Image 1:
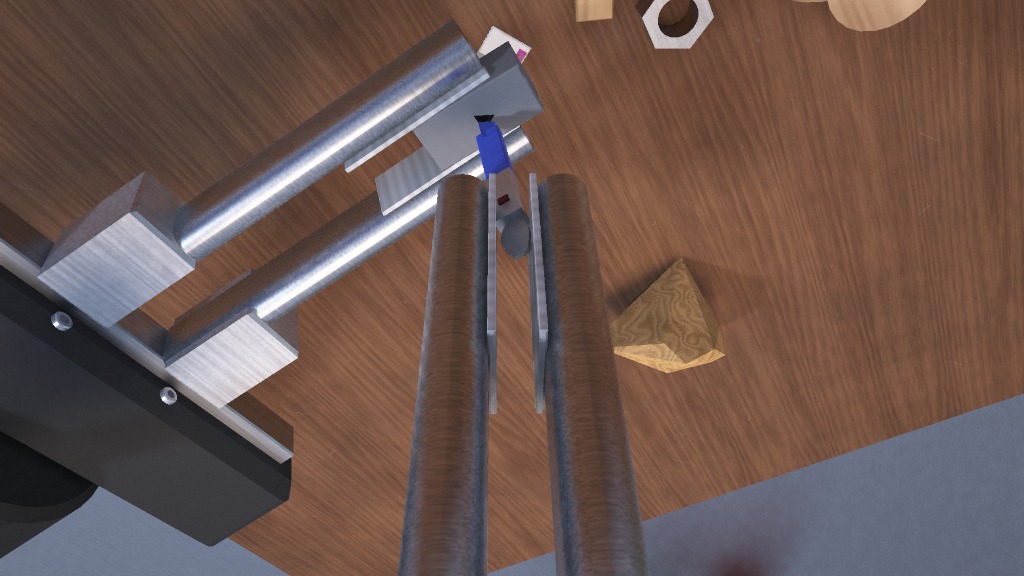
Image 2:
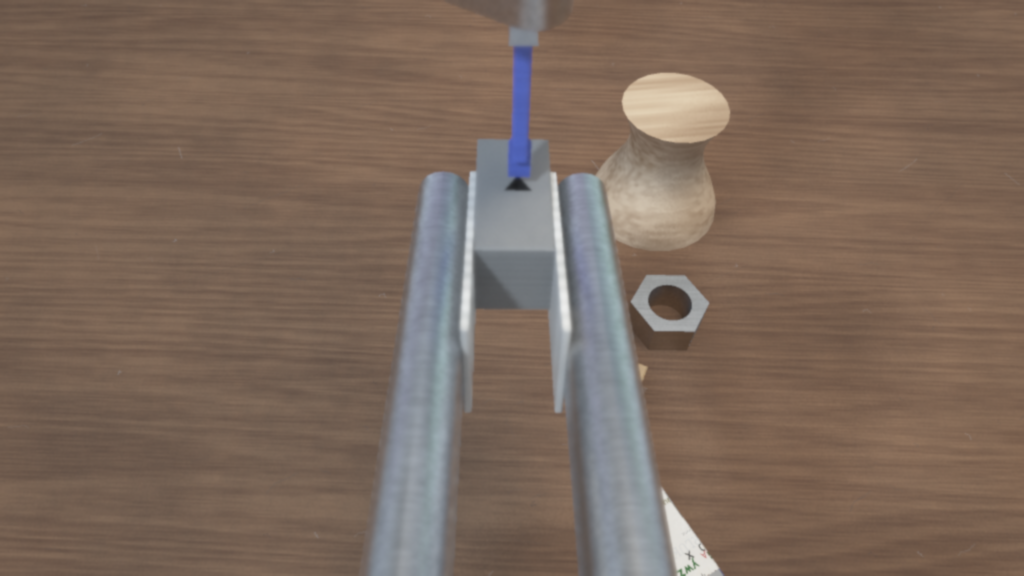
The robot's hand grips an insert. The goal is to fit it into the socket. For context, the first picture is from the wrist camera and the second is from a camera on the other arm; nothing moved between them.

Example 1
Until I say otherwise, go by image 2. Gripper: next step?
It's lined up and straight, so guide it straight in.
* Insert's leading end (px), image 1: (486, 125)
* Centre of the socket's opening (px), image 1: (484, 120)
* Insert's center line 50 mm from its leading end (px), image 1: (519, 245)
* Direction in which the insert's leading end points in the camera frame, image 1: [-0.15, -0.62, 0.77]
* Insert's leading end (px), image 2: (518, 173)
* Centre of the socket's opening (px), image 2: (517, 185)
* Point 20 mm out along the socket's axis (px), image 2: (520, 89)
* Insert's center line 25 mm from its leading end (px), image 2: (522, 44)
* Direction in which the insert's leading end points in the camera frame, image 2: [-0.02, 0.66, 0.75]
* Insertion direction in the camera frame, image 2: [-0.02, 0.65, 0.76]
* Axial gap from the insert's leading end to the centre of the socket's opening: 2.7 mm
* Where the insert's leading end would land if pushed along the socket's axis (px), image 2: (518, 184)
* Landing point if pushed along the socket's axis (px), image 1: (484, 120)
